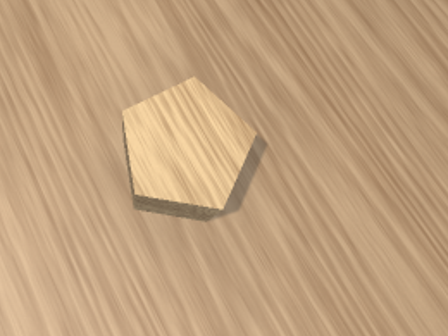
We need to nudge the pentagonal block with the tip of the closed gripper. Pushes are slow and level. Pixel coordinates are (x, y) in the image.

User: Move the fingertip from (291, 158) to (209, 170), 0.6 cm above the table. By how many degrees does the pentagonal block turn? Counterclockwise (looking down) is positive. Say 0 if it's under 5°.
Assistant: 0
